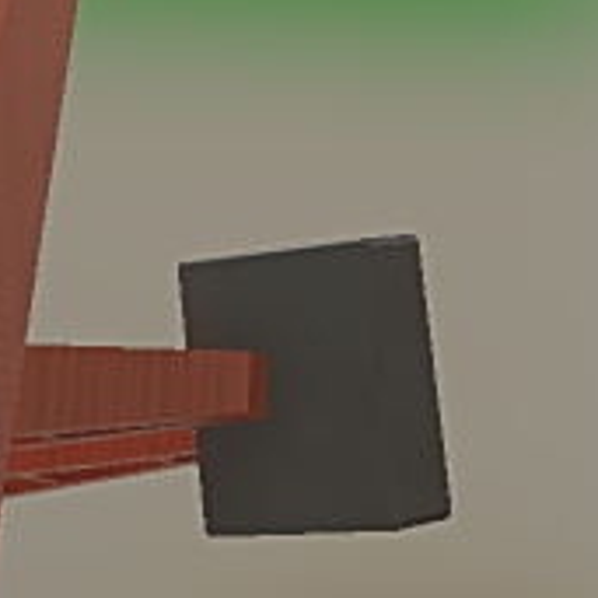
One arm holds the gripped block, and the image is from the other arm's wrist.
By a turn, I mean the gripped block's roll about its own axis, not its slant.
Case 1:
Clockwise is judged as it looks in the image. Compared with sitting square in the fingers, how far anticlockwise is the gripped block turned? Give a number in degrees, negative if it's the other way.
14
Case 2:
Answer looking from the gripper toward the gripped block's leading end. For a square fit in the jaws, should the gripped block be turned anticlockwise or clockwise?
anticlockwise
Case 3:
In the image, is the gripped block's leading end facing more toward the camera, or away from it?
toward
